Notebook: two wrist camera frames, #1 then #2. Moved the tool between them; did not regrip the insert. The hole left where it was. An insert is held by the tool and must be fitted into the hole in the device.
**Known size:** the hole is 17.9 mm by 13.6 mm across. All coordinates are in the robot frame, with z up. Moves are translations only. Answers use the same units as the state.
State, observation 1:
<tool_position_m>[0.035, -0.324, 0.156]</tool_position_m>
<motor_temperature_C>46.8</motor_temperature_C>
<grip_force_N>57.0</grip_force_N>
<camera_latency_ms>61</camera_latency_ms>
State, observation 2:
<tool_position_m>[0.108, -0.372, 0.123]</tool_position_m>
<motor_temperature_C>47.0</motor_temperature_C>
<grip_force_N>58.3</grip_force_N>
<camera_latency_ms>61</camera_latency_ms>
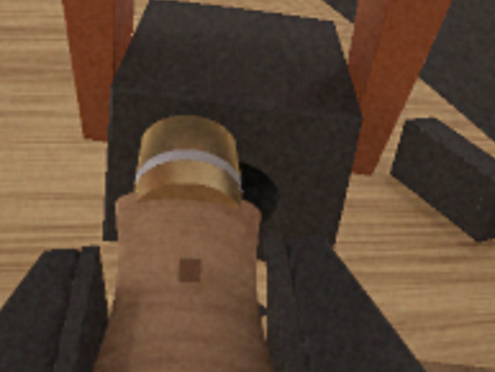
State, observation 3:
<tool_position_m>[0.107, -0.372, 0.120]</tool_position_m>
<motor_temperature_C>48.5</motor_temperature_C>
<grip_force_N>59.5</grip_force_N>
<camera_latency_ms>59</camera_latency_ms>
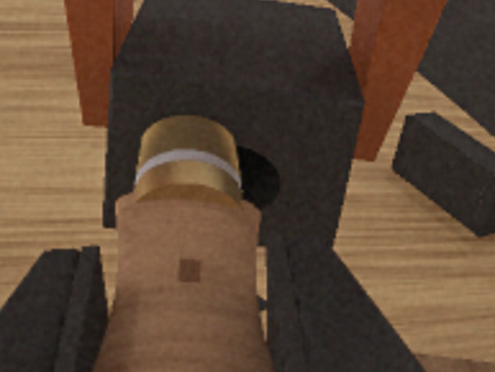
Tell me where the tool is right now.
[0.107, -0.372, 0.120]
